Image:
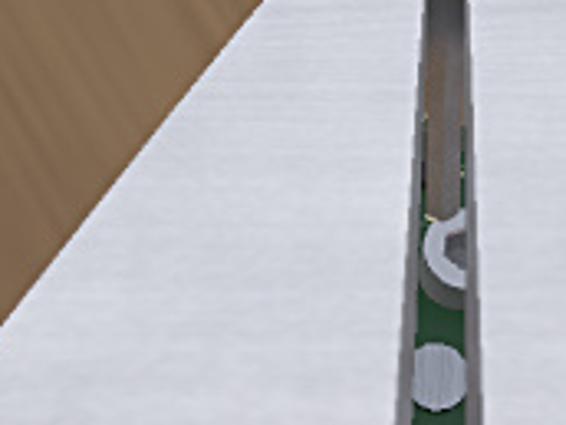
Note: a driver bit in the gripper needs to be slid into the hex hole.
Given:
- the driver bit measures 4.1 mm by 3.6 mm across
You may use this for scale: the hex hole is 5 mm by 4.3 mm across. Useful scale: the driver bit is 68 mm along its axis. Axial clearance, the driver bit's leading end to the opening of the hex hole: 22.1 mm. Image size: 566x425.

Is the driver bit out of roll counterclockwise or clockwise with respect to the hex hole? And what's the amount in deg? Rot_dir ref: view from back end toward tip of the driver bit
counterclockwise, 5.5°
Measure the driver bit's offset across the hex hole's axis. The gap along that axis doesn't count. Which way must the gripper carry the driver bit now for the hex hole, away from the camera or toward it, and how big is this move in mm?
Away from the camera, 7.3 mm.
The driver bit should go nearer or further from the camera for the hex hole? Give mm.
Further, 7.3 mm.
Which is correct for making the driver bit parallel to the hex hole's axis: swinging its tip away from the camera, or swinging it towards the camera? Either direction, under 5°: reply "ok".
ok
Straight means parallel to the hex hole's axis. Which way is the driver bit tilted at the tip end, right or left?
Right
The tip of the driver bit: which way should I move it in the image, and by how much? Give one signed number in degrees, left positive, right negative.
8.6°
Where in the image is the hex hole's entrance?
(464, 247)
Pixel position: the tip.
(442, 206)
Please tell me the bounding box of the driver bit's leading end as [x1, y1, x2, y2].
[426, 189, 459, 223]
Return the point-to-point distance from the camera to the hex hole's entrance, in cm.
21.4 cm
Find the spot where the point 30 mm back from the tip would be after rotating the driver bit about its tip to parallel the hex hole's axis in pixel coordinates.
(489, 60)
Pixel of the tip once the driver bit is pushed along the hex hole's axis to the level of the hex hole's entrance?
(415, 293)
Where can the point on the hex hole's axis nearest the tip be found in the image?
(495, 159)
